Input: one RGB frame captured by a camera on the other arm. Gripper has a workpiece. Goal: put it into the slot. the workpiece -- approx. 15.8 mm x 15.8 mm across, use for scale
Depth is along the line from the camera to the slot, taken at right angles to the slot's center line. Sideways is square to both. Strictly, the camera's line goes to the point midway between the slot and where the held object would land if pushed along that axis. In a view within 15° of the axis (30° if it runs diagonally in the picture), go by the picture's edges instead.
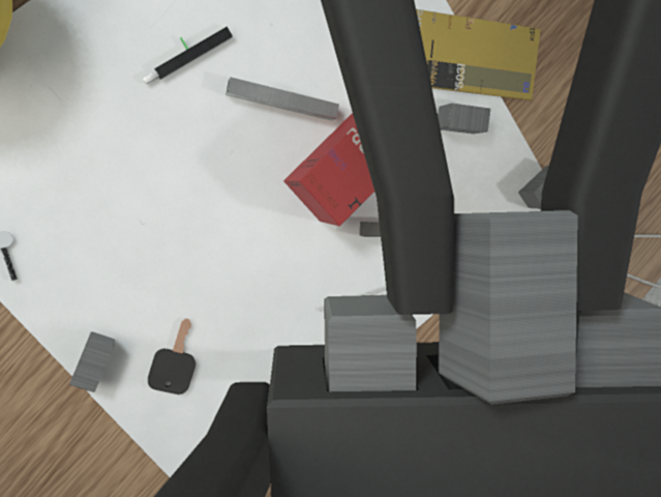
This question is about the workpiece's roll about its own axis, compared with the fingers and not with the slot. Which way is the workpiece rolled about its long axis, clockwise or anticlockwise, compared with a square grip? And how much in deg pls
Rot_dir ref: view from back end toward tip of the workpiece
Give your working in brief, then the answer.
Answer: Across its tip, its midline runs from [466, 390] to [537, 382]
Square in the fingers, that would run from [462, 386] to [543, 385]
So it's rolled about 14° anticlockwise
Answer: 14 deg anticlockwise
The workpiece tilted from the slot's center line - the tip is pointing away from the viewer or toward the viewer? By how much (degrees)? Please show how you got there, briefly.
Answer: If it were straight, the workpiece would be seen about 67° from end-on
It's seen about 72° from end-on
Its back end leans 72 - 67 = 5° away from the viewer, so its tip points toward the viewer
Answer: 5 deg toward
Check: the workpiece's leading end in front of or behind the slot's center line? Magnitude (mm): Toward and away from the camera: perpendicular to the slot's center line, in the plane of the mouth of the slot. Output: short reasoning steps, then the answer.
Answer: Tip at [502, 386], slot at [479, 370]
Gap along the axis ≈ 1.1 mm
Pushed straight in, it lands at [502, 392]
Its miss has a component of 19.2 px toward the viewer
Scale that way ≈ 2.13 px/mm
Offset = 19.2 / 2.13 = 9.0 mm
Answer: 9.0 mm in front
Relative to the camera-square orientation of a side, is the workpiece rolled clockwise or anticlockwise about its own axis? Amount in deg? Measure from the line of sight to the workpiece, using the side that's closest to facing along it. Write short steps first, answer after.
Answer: Across its tip, its midline runs from [466, 390] to [537, 382]
Square to the camera, that would run from [460, 382] to [547, 390]
So it's rolled about 36° anticlockwise
Answer: 36 deg anticlockwise
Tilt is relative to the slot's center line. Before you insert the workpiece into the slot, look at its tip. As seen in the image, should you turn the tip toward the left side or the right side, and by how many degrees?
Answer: The left side, 2 degrees
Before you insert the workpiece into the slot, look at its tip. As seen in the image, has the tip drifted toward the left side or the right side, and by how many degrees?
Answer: The right side, 2 degrees
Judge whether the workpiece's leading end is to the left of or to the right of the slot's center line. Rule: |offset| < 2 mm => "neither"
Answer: right
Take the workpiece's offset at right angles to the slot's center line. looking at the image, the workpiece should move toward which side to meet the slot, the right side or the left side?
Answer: the left side
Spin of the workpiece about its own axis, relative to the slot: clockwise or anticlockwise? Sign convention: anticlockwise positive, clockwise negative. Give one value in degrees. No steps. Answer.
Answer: +14
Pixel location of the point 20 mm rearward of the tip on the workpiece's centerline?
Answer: [503, 275]
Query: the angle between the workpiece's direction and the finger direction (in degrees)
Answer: 6
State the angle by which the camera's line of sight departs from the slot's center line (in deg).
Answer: 68
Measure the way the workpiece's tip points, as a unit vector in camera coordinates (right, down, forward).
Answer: [0.03, 1.00, 0.07]
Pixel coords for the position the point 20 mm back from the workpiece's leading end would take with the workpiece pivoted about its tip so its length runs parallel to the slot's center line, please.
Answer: [507, 277]
